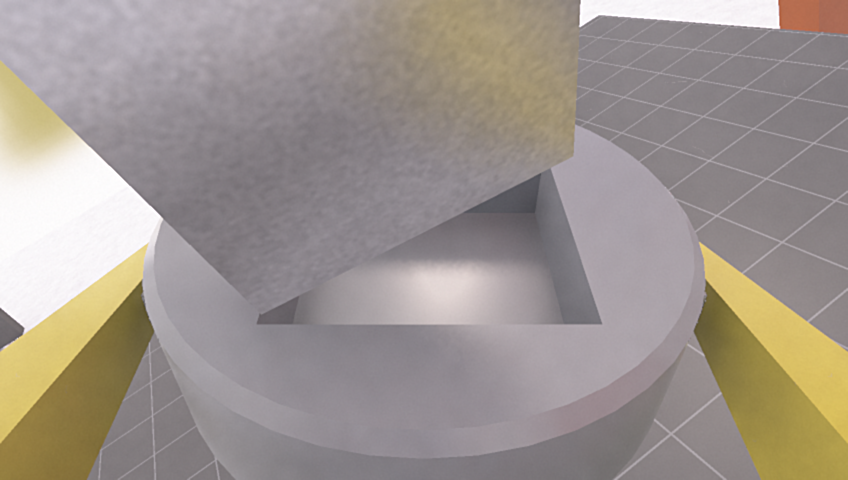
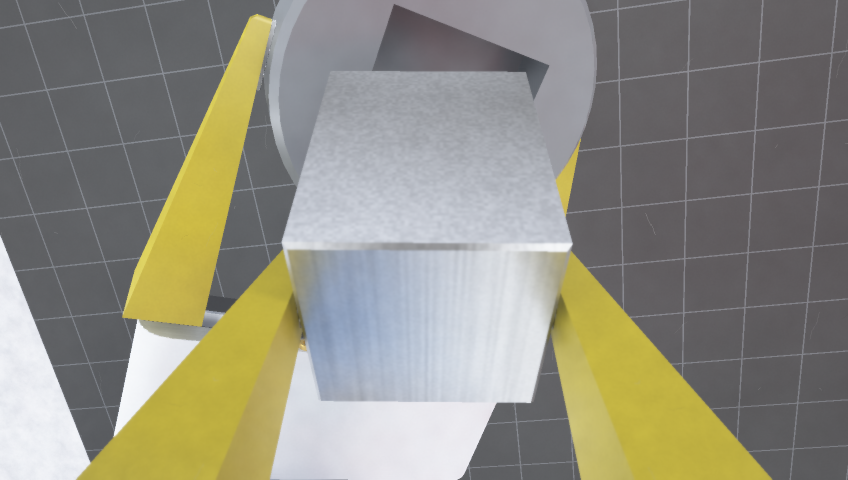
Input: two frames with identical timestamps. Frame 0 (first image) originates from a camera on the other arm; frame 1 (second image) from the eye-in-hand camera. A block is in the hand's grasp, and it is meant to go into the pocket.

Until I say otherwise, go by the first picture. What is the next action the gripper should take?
Tilt the block's back end 11.9° right and 18.0° away from the camera, pivoting on its leading end. Twist it 23.4° clockwise, as seen from its back end. Move the block 10.4 mm right and 3.9 mm away from the camera. Then guide it straight in.
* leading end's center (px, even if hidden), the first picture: (360, 130)
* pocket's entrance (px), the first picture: (428, 220)
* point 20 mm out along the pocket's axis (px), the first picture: (428, 117)
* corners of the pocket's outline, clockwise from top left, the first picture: (310, 150), (544, 150), (602, 324), (256, 324)
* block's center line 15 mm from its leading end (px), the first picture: (327, 49)
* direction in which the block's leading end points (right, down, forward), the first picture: [0.19, 0.53, 0.83]
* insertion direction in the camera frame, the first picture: [0.00, 0.78, 0.63]
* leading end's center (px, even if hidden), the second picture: (427, 151)
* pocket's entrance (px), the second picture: (443, 122)
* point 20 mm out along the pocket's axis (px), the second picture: (468, 145)
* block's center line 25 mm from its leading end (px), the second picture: (427, 214)
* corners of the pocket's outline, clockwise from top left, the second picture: (393, 3), (549, 65), (482, 214), (336, 179)
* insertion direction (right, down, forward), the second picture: [-0.29, -0.48, 0.83]
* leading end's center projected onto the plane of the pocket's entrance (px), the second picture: (406, 127)
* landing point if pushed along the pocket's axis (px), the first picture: (369, 236)
